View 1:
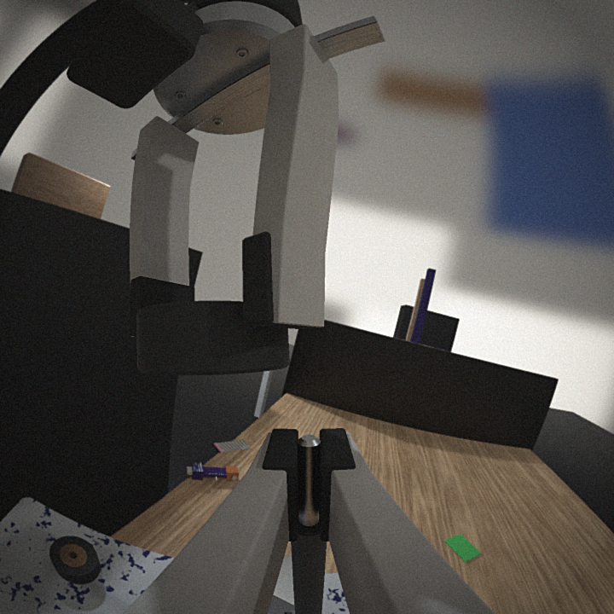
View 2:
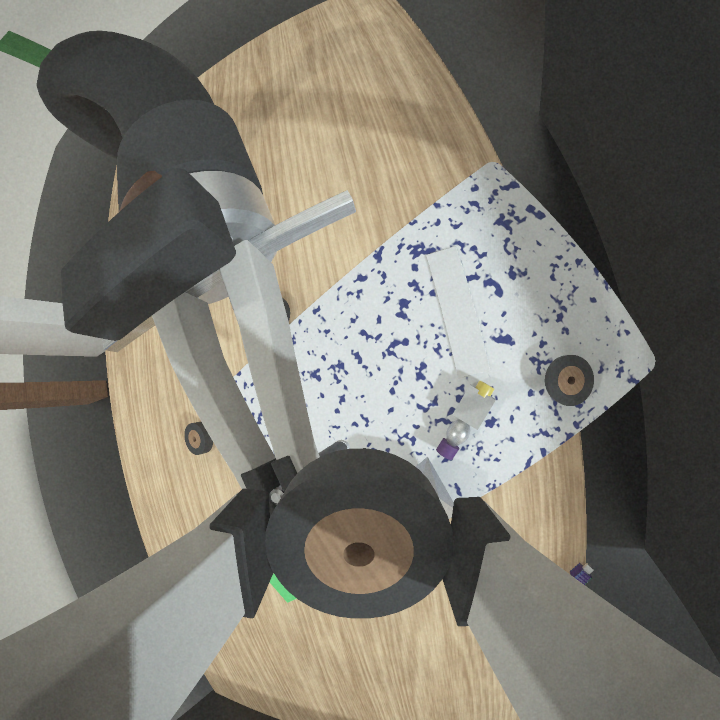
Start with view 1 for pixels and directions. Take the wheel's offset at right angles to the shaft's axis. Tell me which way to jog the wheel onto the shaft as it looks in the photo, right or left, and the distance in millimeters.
Right, 24.4 millimeters

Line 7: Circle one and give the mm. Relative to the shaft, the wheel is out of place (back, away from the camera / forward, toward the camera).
Back, away from the camera, 17.8 mm

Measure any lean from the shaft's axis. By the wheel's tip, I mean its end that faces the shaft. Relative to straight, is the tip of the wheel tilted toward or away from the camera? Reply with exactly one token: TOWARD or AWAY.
TOWARD

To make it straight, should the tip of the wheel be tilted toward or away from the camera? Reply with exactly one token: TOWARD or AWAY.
AWAY
